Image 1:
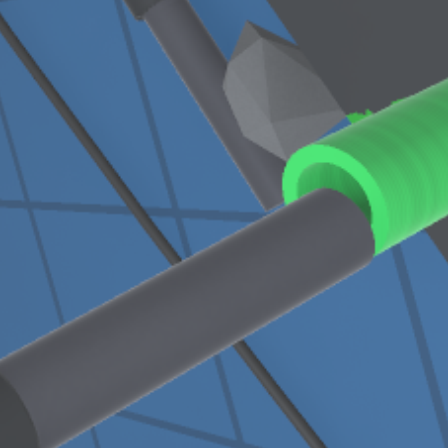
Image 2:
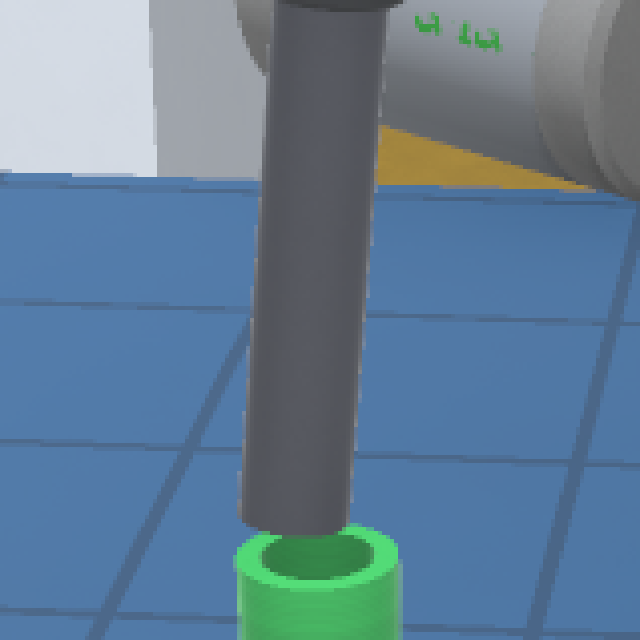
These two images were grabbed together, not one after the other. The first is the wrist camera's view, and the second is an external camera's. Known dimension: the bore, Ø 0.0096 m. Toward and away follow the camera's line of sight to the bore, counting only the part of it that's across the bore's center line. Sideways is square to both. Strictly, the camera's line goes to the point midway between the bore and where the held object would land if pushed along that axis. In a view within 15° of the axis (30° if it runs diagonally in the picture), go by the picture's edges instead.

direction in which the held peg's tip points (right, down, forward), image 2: [-0.10, 0.92, 0.38]
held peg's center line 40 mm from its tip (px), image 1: (40, 396)
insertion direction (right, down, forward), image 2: [-0.01, 0.90, 0.43]
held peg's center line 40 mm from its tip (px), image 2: (327, 47)

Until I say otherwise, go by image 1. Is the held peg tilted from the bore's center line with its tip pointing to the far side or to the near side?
near side

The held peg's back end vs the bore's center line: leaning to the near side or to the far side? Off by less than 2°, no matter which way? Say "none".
far side
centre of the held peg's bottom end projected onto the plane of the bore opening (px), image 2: (294, 545)
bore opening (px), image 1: (333, 203)
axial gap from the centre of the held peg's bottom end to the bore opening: 3 mm
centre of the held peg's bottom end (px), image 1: (338, 228)
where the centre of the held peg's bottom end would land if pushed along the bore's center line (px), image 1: (354, 219)
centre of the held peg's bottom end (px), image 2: (293, 517)

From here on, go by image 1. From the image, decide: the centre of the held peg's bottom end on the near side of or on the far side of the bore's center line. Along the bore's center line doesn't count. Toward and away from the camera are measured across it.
near side

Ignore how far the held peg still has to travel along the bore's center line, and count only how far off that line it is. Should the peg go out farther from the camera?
Yes
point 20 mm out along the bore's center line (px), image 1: (206, 269)
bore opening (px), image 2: (317, 555)
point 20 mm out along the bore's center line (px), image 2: (309, 330)

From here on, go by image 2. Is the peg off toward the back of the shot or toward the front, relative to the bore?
Toward the back

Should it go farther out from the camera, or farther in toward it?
Farther in toward the camera, 2 mm.
